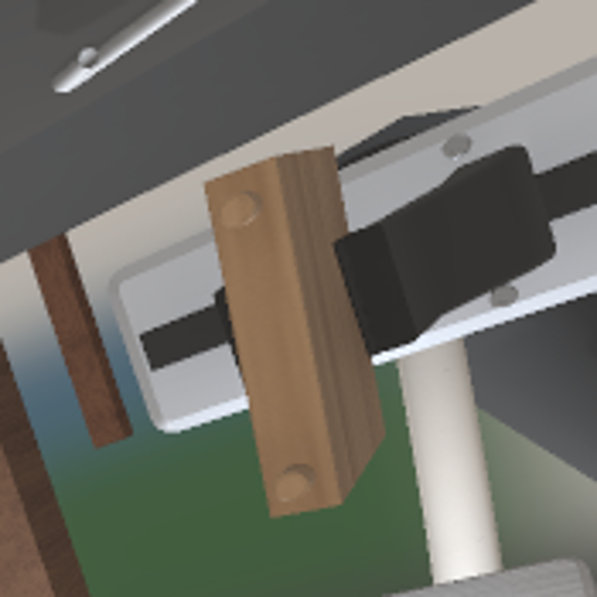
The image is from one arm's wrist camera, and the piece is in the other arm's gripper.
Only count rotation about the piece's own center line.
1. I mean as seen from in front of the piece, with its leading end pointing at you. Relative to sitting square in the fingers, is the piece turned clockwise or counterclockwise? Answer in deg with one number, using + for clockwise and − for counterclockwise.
5.8

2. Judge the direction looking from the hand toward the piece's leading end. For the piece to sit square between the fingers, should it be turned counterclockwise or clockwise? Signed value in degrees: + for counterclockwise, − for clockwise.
-5.8

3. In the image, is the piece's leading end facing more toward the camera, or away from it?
toward
